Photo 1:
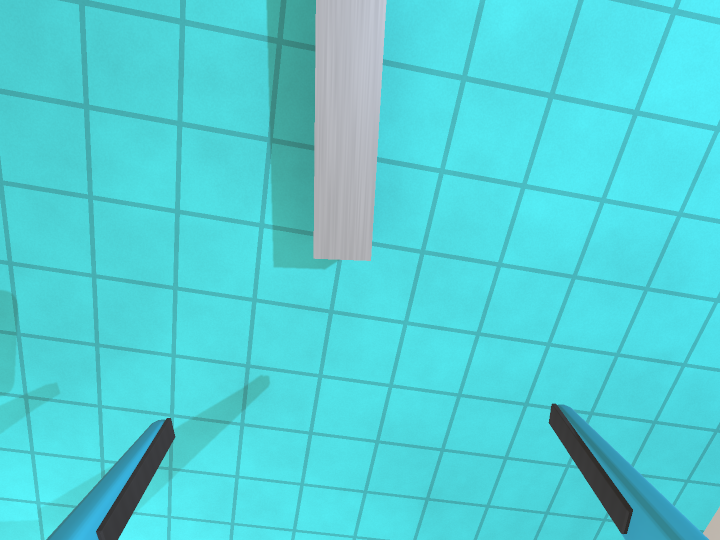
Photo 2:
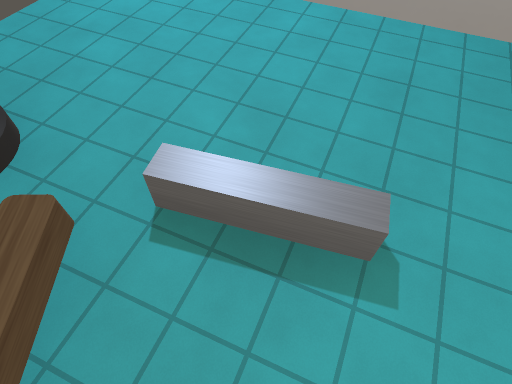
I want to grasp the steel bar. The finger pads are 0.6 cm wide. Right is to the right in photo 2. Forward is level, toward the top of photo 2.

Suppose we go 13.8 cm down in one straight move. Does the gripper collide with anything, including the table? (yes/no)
yes
